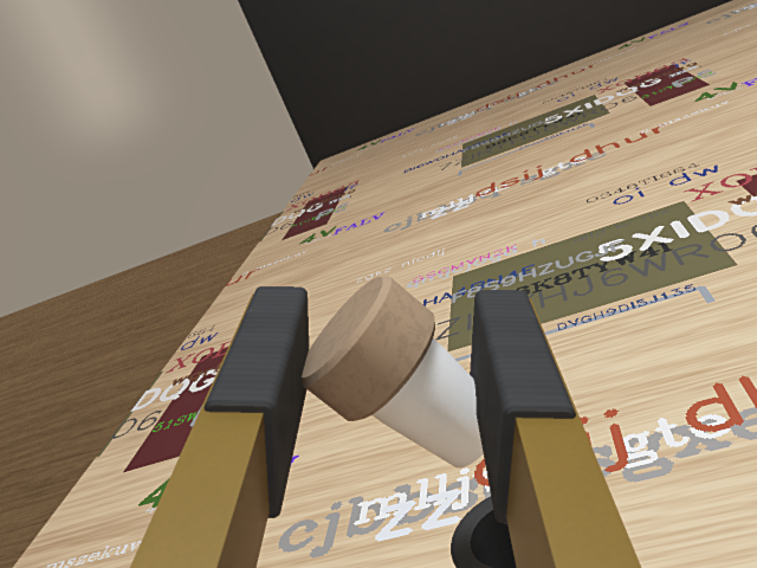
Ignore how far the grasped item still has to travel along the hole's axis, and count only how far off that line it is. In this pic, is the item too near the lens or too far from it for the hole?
Too near

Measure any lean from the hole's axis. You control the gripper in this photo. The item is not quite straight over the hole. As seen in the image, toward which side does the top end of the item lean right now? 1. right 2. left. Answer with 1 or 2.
2

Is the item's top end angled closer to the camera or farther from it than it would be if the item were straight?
It's angled farther from the camera.

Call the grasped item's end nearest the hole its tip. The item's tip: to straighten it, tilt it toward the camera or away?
Away, by 5°.
